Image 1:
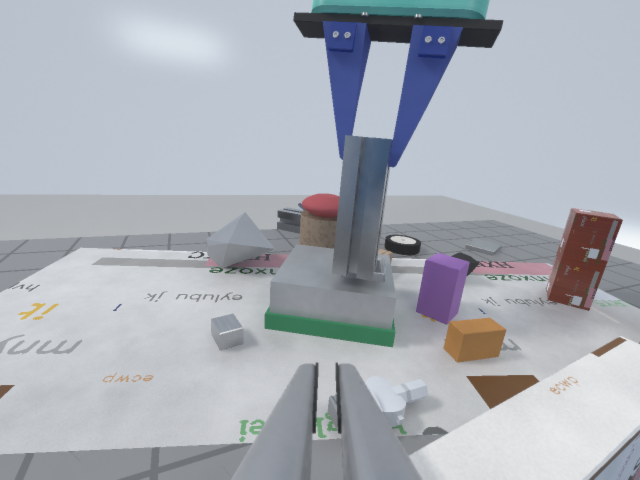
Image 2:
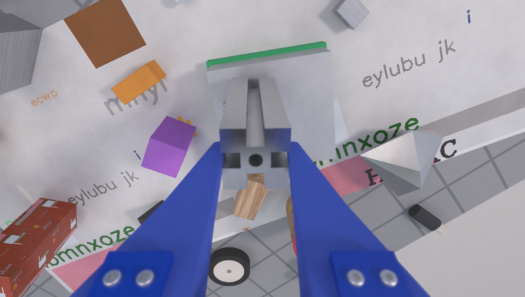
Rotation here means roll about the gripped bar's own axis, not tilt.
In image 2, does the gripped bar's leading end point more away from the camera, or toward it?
Away
